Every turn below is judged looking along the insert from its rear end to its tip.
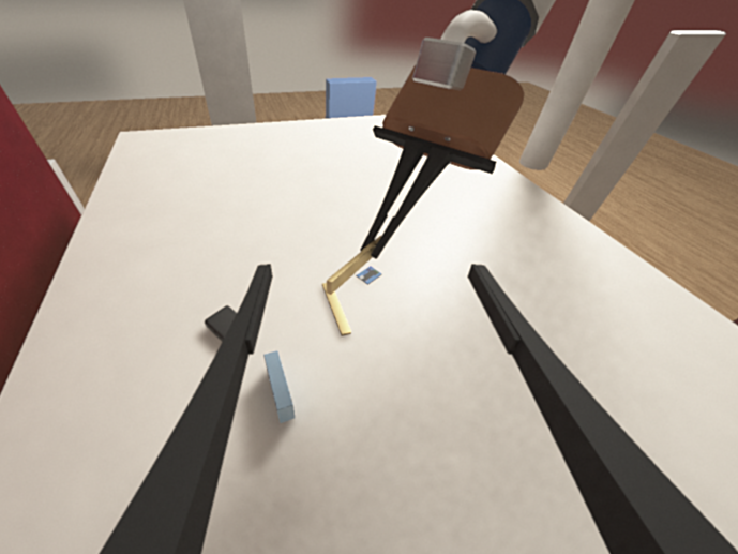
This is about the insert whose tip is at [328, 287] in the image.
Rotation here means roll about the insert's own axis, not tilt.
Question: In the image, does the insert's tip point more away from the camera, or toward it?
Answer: Toward
